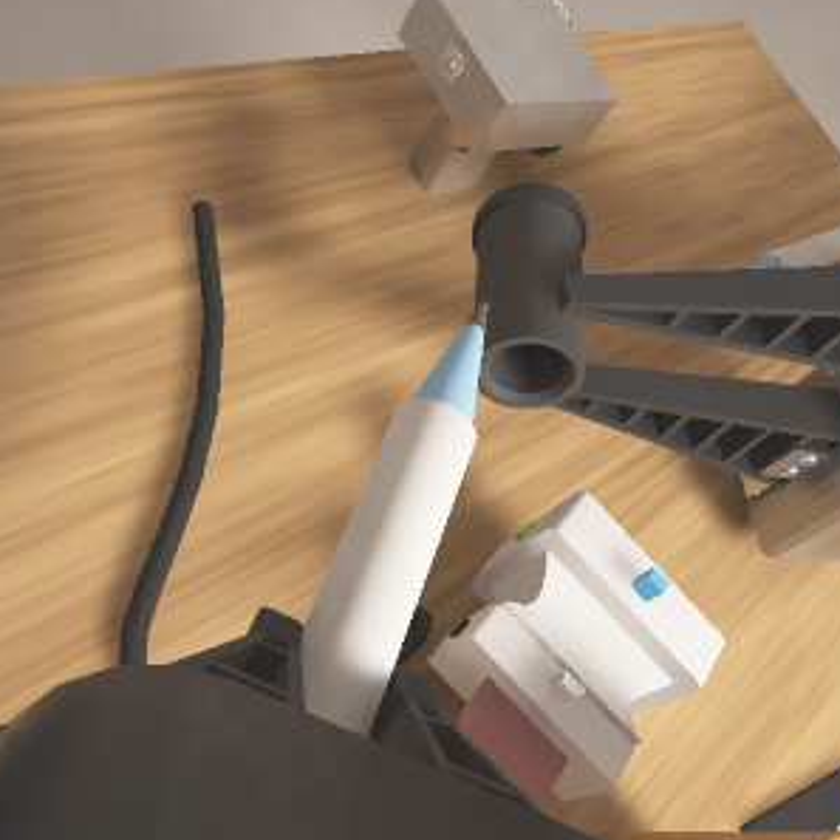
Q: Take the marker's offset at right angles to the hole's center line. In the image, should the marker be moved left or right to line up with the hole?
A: Right
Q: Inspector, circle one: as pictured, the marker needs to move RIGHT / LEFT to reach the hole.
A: Right
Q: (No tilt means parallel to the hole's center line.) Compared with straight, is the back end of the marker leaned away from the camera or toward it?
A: Toward the camera
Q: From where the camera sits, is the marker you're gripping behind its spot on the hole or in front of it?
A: In front
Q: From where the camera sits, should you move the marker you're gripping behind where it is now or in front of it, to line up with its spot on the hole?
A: Behind
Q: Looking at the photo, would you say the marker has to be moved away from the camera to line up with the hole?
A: Yes
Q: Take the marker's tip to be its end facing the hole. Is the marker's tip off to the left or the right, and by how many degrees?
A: The right, 15°
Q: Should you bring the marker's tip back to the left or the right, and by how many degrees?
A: The left, 15°
